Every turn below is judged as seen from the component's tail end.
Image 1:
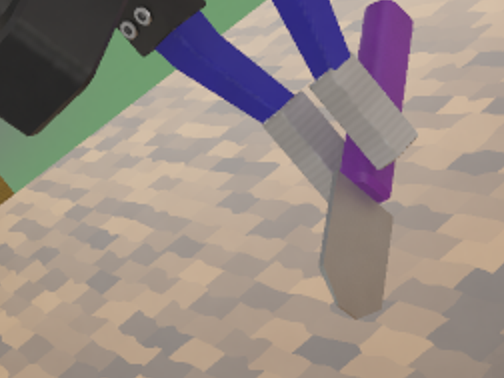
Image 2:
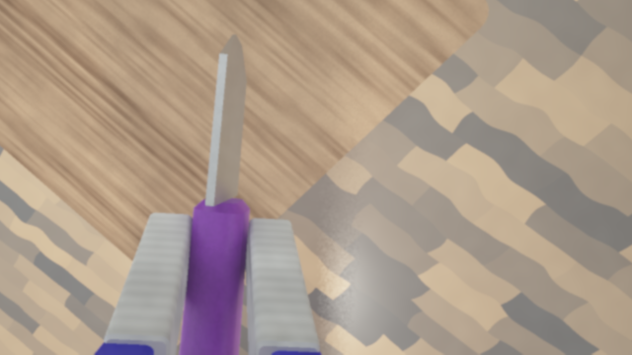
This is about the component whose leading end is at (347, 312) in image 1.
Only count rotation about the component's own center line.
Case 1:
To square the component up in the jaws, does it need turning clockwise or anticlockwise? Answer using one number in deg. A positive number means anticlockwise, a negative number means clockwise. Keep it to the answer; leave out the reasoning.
-13
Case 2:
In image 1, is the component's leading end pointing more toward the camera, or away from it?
toward
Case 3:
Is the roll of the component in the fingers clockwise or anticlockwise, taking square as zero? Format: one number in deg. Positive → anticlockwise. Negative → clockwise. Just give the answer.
13
